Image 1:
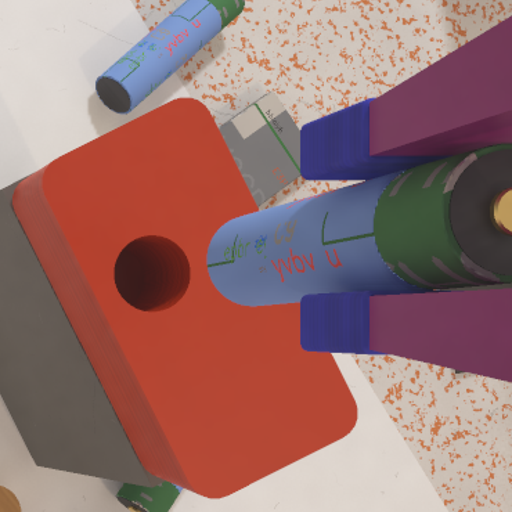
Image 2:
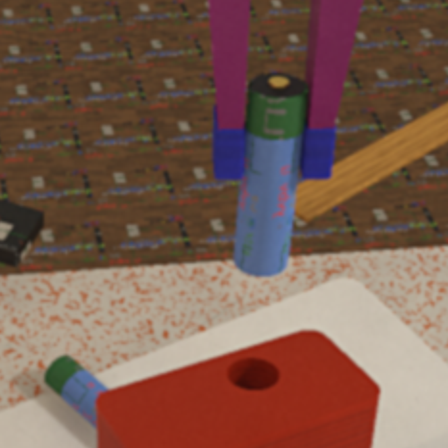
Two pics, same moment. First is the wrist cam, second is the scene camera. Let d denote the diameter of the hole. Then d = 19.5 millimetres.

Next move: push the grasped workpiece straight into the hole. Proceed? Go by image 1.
Not yet. Swing the grasped workpiece's rear end 2 deg nearer to the camera, pivoting on its tip. Move the grasped workpiece 1.1 mm nearer to the camera. Then guide it straight in.
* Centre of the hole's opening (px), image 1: (152, 273)
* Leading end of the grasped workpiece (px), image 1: (250, 260)
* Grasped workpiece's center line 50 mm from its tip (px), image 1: (429, 227)
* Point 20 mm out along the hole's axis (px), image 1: (185, 268)
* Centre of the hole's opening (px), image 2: (253, 373)
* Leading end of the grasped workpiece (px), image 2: (260, 262)
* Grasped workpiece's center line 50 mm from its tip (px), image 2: (273, 129)
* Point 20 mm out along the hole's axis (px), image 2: (256, 329)
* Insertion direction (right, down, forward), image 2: [0.03, 0.79, 0.61]
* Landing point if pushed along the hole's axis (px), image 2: (253, 375)
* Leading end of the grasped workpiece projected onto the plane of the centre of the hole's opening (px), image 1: (156, 274)
